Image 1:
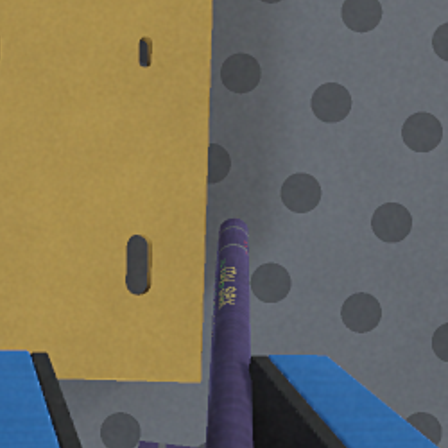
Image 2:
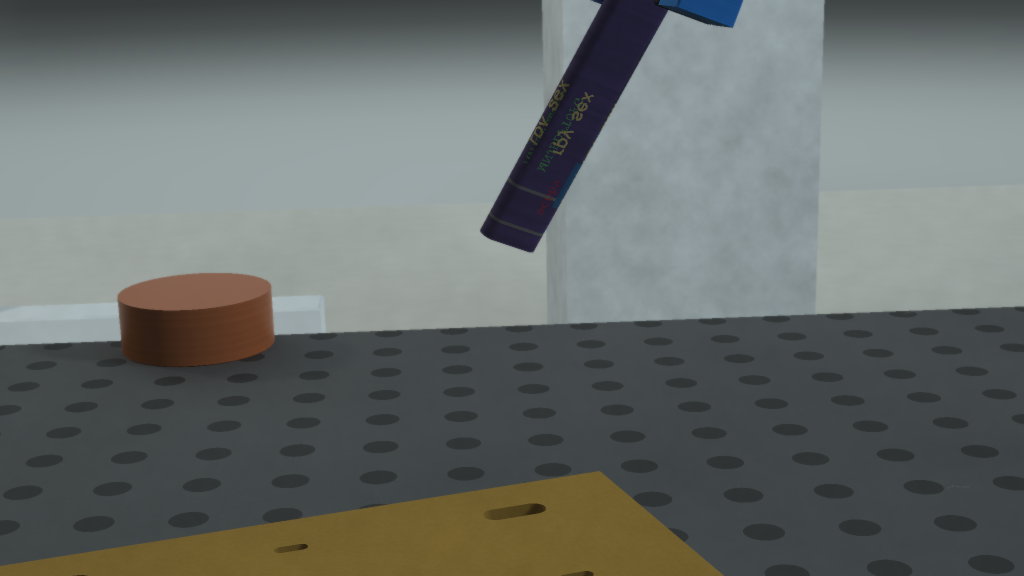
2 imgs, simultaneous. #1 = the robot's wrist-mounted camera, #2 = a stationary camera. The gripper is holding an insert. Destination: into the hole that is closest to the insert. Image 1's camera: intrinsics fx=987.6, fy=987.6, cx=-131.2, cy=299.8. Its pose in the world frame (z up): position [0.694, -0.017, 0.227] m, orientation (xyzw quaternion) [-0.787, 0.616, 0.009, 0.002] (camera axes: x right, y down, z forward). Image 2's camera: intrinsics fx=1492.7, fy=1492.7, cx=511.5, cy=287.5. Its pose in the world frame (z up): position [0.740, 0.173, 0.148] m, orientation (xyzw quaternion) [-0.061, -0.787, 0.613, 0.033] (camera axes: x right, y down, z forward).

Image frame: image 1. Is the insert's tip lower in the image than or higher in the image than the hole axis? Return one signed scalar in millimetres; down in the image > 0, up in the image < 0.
-0.1
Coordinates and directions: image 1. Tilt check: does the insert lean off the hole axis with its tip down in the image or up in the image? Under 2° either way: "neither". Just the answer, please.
up
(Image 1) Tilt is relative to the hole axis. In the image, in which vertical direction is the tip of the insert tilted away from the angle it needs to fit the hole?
Up
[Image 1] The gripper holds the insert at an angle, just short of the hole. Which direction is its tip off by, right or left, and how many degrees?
Right, 18 degrees
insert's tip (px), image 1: (231, 254)
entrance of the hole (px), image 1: (139, 264)
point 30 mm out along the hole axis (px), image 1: (190, 258)
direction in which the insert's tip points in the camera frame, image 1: [0.32, -0.40, 0.86]
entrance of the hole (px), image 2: (514, 511)
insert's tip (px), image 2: (507, 240)
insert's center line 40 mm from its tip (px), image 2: (627, 21)
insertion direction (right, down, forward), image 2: [0.02, 0.97, 0.25]
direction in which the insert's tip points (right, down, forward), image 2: [-0.46, 0.82, 0.35]
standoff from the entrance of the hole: 46.6 mm
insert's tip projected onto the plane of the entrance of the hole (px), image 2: (513, 511)
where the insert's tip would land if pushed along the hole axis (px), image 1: (140, 264)
